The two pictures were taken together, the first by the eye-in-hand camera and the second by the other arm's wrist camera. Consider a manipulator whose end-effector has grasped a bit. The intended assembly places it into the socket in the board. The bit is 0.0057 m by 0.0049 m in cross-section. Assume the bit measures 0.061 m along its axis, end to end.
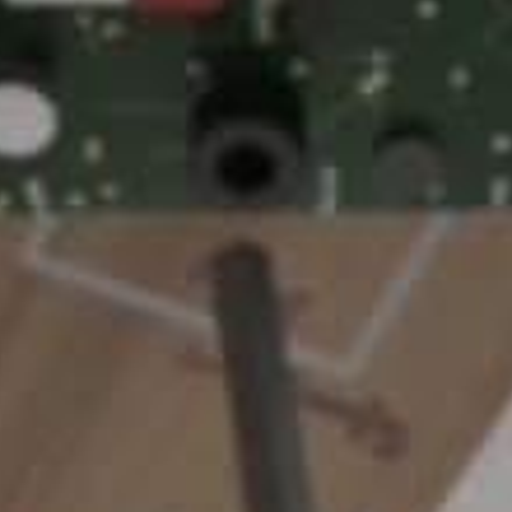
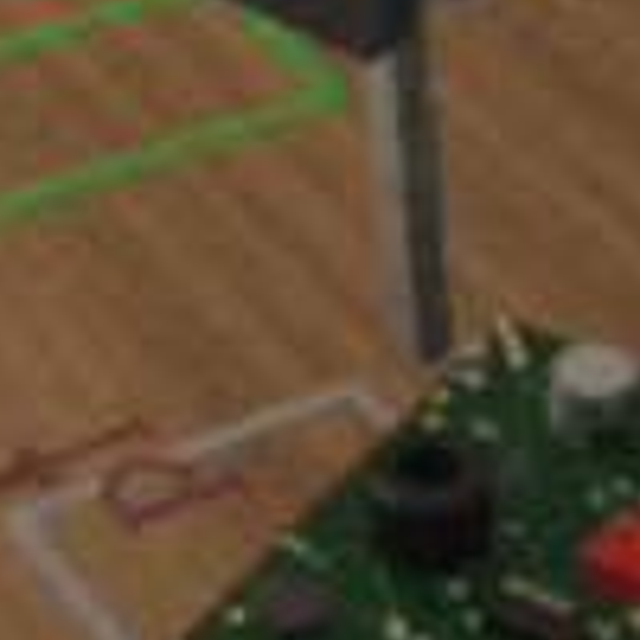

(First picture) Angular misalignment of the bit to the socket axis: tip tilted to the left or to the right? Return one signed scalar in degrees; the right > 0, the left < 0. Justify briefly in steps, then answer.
Tip at (239, 261)
30 mm back along its center line: (276, 503)
If it were straight, that would be at (230, 502)
The difference has a component of 45.7 px to the right
At about 13.14 px/mm, that's 45.7 / 13.14 = 3.5 mm
Its back end leans asin(3.5 / 30) = 7° that way, so its tip points to the left
Answer: -7
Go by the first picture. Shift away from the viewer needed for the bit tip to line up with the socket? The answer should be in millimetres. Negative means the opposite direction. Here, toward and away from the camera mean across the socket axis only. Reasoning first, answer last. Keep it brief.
The first picture: tip at (239, 261), socket at (246, 168)
The second picture: tip at (423, 345), socket at (429, 466)
Let g be the gap along the axis, d the offset away from the first picture's camera, and s the offset to the right in the first picture
s ≈ -0.4 mm
In the first picture it looks 8.1 mm out along the axis: 0.58 g + 0.82 d = 8.1
In the second picture it looks -0.7 mm across the axis (right is positive): -0.83 d - 0.56 s = -0.7
Solving: g = 12.4 mm, d = 1.1 mm
Answer: -1.1
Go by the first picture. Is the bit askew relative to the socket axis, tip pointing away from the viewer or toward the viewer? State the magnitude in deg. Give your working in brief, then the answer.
If it were straight, the bit would be seen about 38° from end-on
It's seen about 38° from end-on
Its back end leans 38 - 38 = 0°
Answer: 0 degrees
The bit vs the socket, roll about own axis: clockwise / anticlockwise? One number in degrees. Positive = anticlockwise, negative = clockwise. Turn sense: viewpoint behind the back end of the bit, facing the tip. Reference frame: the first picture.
-5
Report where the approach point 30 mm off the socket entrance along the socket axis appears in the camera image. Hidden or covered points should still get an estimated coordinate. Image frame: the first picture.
(239, 384)
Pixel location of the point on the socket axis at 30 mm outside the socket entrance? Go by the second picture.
(433, 181)
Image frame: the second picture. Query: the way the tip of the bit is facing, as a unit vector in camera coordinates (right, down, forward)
[0.02, 0.69, 0.72]
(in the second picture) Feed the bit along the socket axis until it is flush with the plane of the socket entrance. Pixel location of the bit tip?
(422, 458)
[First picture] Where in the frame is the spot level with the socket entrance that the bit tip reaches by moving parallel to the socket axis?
(241, 178)
